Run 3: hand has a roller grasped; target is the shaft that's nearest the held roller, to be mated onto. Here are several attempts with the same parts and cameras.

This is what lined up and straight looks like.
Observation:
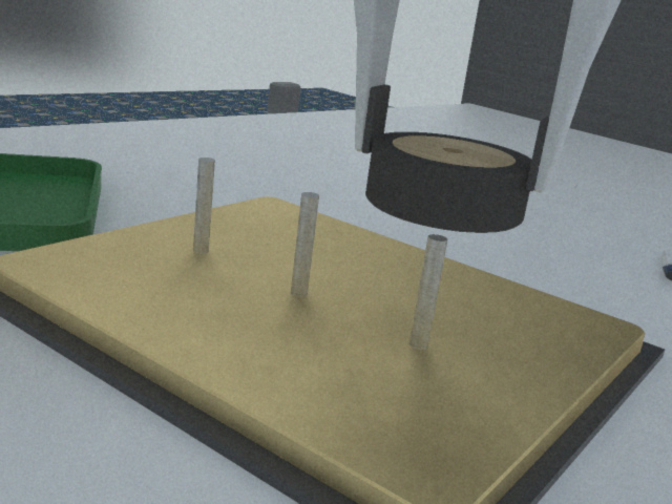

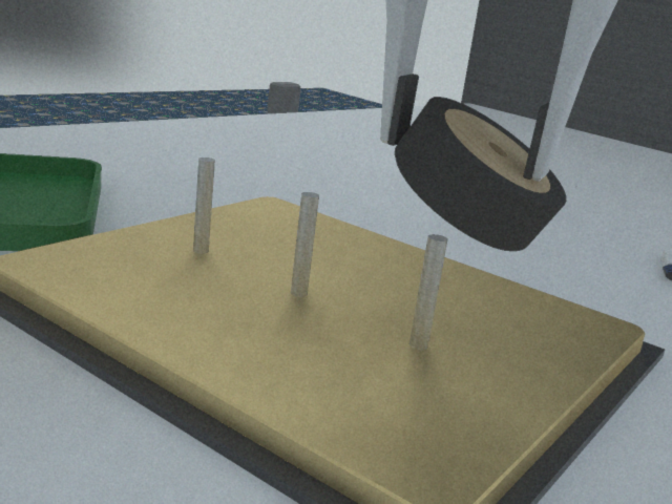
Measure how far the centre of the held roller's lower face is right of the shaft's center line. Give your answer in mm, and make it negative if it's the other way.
+4.6
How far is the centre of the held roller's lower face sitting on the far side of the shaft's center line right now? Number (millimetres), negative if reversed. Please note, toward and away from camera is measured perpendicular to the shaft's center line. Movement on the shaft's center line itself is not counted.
-5.7
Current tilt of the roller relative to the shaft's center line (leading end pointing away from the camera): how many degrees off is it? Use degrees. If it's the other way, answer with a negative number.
+8
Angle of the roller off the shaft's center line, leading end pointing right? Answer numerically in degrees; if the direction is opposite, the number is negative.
-26
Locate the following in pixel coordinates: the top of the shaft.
(437, 237)
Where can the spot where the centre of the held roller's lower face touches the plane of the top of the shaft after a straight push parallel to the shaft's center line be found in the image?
(451, 246)
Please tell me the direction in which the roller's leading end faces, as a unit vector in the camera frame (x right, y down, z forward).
[-0.52, 0.71, 0.47]
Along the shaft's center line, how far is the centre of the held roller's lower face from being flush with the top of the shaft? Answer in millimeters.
16.1 mm

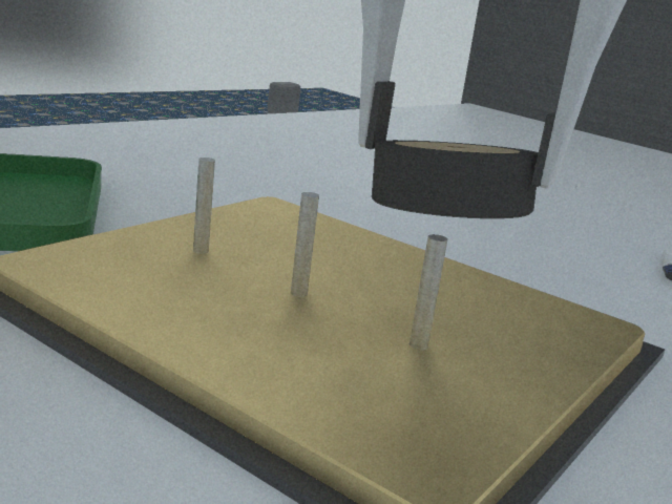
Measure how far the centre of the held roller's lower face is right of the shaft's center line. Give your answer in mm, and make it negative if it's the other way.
+2.2
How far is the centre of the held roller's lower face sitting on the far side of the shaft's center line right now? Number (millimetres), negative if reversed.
-2.4
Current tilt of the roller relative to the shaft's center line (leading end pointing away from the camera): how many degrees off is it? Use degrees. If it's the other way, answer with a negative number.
-8
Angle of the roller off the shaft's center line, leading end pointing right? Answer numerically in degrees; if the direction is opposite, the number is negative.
+5
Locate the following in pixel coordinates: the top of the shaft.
(437, 237)
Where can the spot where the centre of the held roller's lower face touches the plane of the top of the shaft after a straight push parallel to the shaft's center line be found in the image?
(444, 241)
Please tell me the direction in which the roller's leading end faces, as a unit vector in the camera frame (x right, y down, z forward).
[-0.06, 0.98, 0.20]
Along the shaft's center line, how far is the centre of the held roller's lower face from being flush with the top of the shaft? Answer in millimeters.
11.7 mm

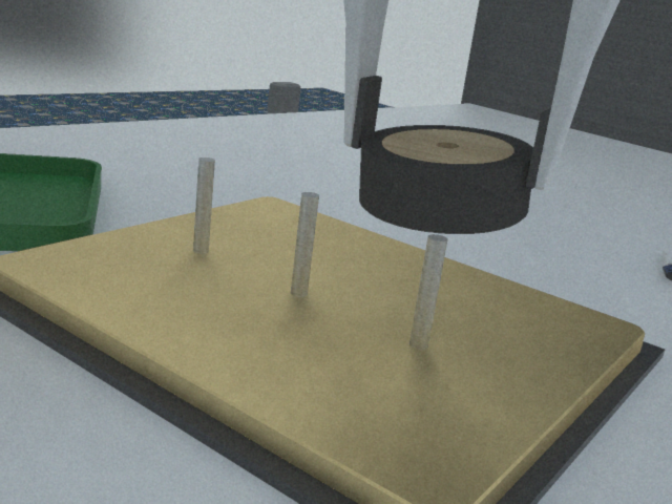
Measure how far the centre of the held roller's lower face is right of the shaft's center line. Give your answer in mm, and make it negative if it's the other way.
-0.4
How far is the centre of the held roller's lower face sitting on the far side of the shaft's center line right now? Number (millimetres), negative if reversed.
-12.3
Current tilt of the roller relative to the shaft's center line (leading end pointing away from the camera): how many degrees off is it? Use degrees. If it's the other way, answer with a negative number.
+4
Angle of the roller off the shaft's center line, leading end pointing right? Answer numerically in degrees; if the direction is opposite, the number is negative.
+5
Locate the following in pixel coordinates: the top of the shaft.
(437, 237)
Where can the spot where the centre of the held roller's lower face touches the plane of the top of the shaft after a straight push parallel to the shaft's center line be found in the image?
(434, 250)
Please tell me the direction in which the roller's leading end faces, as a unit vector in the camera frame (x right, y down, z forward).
[-0.03, 0.92, 0.39]
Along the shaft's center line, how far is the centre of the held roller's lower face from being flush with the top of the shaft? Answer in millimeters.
14.3 mm

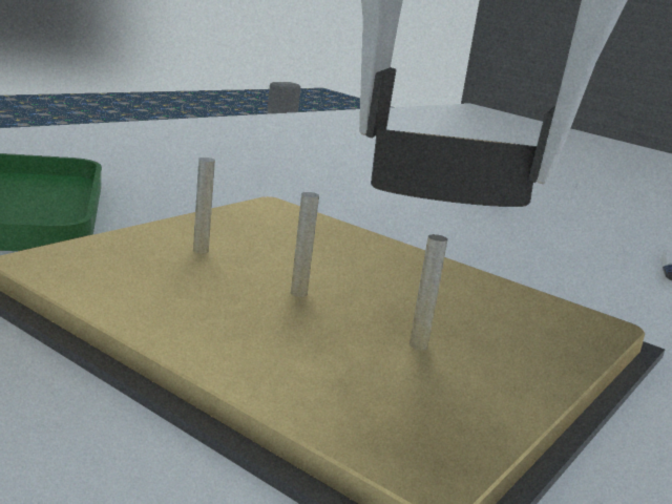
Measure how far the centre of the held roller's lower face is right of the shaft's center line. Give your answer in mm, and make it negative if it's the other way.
+1.1
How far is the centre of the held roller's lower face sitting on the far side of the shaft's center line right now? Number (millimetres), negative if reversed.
+1.2
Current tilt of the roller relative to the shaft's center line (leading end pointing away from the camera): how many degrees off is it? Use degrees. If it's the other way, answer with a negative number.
-10
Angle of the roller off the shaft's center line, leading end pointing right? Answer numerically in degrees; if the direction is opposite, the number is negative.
+3
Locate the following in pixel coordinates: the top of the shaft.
(437, 237)
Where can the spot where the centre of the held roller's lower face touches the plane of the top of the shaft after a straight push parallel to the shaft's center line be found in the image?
(441, 237)
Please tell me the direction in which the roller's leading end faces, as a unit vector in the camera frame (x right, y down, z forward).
[-0.11, 0.98, 0.17]
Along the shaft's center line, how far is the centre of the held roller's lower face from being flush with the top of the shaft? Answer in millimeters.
13.8 mm

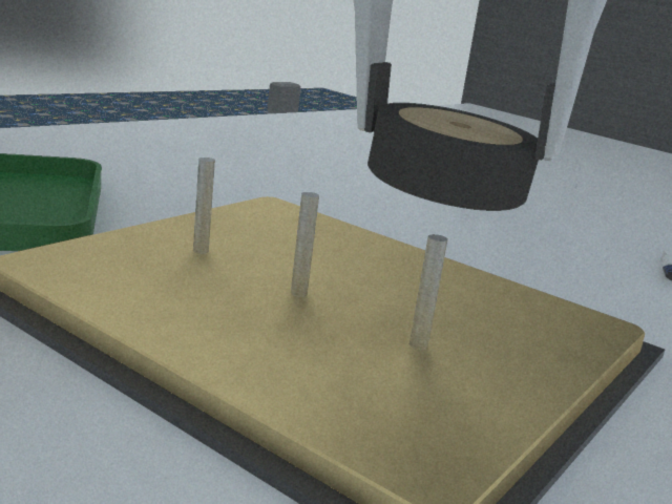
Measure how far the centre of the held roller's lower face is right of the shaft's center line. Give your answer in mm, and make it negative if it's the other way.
-0.6
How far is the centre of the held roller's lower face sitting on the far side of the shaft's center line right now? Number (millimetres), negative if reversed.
-1.7
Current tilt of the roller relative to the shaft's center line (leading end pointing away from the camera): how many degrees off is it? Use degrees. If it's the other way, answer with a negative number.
+1
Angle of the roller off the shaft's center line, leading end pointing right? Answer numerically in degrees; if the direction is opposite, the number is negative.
-4
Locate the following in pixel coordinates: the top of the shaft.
(437, 237)
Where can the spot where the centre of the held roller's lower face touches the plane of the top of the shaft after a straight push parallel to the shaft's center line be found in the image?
(435, 239)
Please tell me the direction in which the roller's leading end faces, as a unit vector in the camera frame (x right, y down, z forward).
[-0.19, 0.91, 0.37]
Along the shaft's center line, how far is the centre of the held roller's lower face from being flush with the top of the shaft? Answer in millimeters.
18.5 mm
